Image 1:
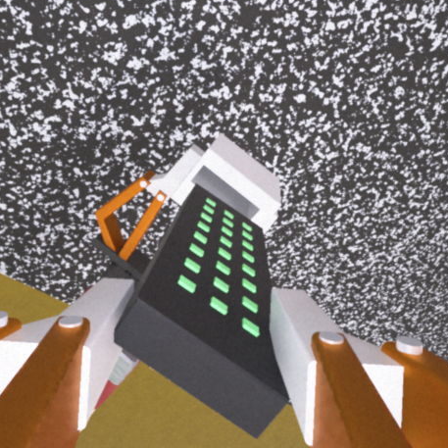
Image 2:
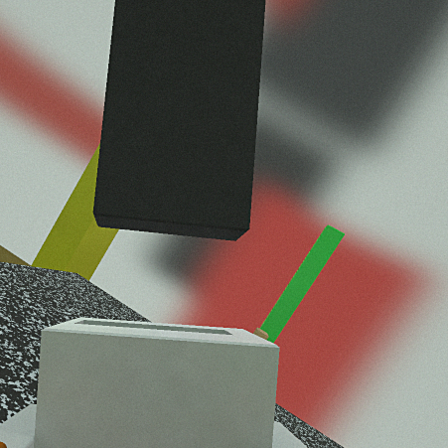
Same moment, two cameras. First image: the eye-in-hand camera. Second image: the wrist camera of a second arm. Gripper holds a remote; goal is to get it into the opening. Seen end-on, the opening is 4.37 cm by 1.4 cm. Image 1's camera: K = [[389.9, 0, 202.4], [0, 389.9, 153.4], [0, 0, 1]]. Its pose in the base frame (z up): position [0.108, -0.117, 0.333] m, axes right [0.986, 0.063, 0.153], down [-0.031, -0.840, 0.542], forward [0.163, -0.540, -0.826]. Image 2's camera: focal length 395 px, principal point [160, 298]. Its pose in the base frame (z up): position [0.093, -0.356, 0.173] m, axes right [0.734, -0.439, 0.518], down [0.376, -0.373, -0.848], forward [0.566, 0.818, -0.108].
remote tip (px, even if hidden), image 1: [222, 215]
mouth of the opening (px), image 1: [225, 195]
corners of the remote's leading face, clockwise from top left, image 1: [196, 184], [261, 228], [248, 245], [184, 202]
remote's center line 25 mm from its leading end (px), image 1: [219, 231]
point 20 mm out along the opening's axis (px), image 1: [220, 206]
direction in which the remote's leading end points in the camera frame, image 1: [0.10, -0.15, 0.98]
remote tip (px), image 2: [169, 229]
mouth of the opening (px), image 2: [154, 326]
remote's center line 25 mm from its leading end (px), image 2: [177, 146]
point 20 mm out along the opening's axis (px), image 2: [158, 258]
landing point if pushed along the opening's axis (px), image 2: [162, 327]
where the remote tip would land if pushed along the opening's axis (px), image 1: [228, 197]
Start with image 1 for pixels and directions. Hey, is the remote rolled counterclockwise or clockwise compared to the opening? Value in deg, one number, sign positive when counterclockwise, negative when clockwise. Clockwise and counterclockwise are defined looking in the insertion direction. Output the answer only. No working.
4
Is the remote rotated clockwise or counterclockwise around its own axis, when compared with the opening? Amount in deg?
4 degrees counterclockwise
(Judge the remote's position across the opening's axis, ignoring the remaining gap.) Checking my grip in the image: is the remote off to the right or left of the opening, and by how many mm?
Right, 2.4 mm
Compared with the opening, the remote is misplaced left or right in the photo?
Right
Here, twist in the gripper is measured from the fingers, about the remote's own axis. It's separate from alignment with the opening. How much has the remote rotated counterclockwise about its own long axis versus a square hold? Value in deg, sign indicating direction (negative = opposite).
-31
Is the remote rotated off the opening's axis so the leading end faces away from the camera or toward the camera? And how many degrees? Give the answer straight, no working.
5 degrees away
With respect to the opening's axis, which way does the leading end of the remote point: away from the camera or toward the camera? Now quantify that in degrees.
5 degrees away
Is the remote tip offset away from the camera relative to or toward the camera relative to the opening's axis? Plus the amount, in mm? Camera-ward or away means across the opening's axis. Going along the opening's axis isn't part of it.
0.9 mm away
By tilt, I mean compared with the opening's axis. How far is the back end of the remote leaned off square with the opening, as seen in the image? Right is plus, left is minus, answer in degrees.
3°
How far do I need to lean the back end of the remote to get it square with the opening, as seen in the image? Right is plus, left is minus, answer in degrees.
-3°
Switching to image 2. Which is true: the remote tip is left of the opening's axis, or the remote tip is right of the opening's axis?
right
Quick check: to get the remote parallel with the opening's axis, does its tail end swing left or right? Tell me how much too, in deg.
1 degree left
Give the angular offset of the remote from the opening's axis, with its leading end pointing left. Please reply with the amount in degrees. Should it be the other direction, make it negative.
1
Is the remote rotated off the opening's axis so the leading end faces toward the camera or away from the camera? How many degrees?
6 degrees toward
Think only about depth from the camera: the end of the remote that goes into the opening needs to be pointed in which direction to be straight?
Away from the camera
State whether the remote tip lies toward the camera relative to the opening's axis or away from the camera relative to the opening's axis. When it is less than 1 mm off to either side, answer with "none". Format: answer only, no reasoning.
none
